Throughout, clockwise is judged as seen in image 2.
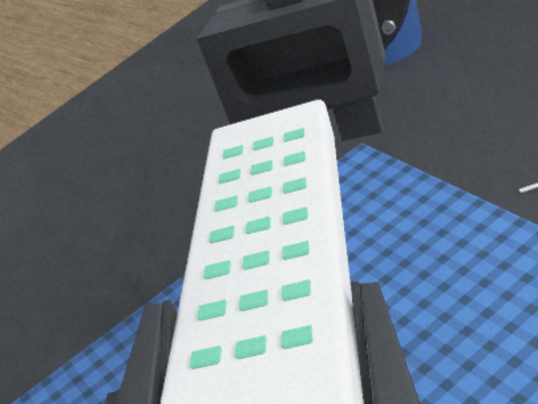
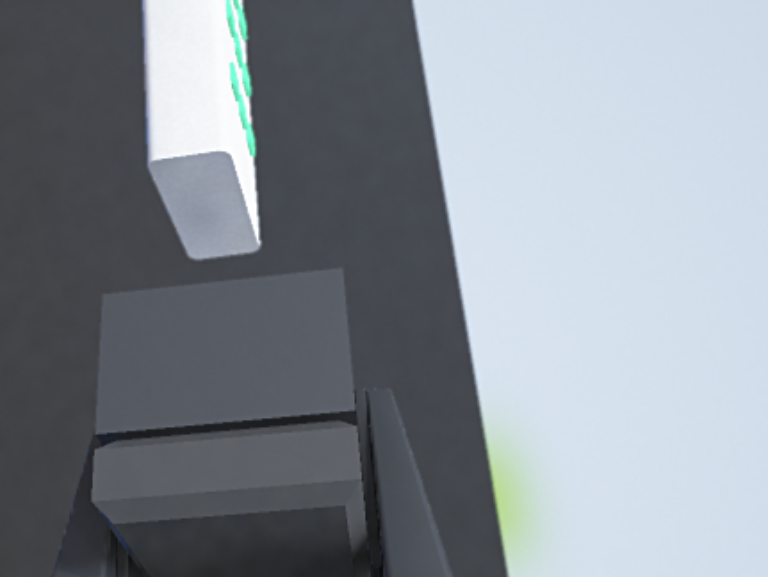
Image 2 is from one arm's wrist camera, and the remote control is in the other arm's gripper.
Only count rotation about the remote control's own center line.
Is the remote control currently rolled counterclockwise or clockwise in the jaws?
Clockwise
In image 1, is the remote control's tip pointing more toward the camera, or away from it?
Away
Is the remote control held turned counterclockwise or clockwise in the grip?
Clockwise
